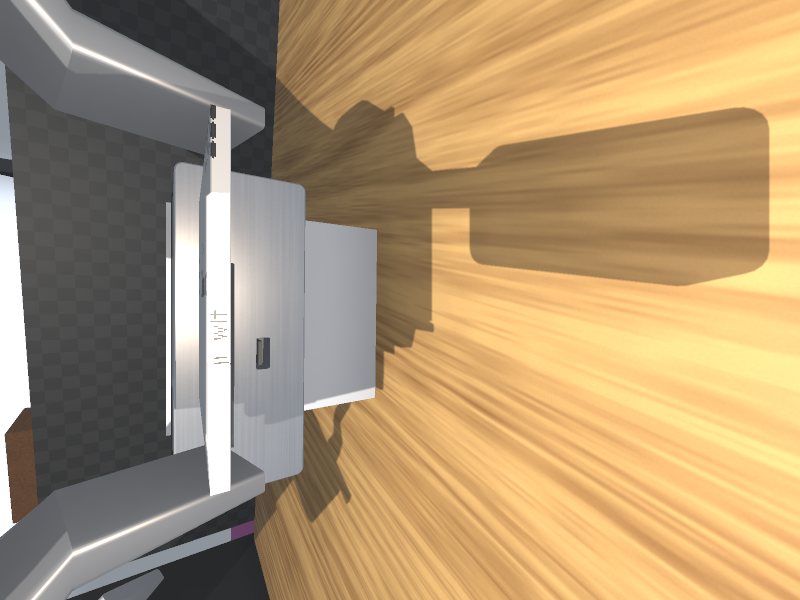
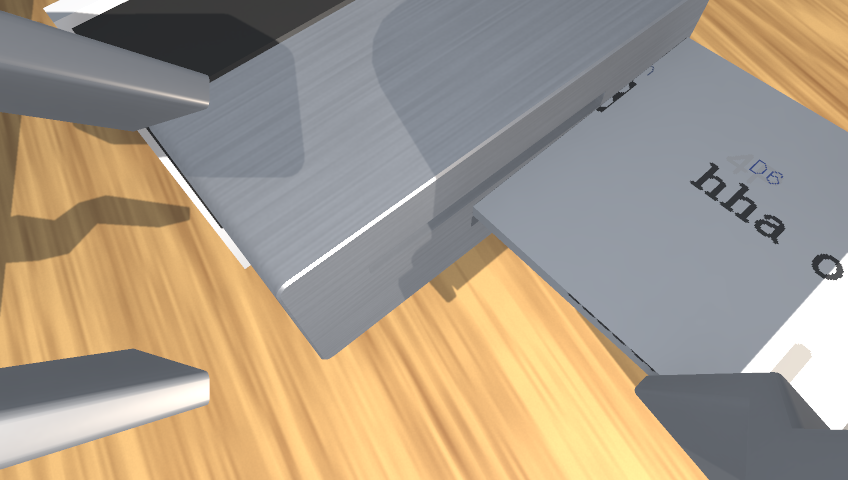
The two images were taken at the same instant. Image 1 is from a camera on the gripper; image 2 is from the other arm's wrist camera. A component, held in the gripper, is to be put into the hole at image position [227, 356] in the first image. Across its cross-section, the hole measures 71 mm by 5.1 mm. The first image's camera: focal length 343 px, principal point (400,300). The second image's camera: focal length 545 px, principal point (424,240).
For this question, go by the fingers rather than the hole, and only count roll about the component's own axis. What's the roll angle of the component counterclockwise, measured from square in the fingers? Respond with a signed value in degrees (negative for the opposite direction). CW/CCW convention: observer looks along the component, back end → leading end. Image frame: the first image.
0

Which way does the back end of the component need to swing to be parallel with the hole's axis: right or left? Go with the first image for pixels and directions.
right

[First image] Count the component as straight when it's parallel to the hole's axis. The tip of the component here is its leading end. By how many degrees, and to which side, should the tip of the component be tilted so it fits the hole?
2° to the left

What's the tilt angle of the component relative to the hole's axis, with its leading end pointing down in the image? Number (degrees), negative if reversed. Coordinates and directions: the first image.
1

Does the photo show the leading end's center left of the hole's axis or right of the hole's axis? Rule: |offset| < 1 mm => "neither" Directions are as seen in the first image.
left

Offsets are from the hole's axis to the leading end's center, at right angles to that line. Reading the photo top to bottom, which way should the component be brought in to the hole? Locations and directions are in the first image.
Toward the bottom

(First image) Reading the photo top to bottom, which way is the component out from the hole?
Toward the top

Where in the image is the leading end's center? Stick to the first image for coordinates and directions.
(204,300)

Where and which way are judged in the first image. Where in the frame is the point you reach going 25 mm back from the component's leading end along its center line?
(208,300)

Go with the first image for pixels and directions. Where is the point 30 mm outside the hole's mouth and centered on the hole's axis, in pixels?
(240,372)

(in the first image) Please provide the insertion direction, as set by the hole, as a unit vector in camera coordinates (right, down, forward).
[-0.56, -0.02, 0.83]

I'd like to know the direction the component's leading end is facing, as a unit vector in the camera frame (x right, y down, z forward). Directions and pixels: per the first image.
[-0.53, 0.00, 0.85]

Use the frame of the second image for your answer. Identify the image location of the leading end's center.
(587,119)

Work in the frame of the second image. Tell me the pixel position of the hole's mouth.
(495,177)

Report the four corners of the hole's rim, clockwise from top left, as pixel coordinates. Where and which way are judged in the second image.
(368,266), (605,91), (600,105), (371,276)

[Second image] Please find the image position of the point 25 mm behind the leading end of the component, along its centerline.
(682,188)

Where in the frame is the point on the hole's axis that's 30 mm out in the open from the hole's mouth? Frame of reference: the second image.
(595,271)

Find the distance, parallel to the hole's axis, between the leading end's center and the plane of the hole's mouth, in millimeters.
5.1 mm

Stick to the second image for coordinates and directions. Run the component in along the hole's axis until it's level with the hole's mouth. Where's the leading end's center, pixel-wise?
(569,105)

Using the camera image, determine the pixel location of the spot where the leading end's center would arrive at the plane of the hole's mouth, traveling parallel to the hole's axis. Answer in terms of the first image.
(203,299)
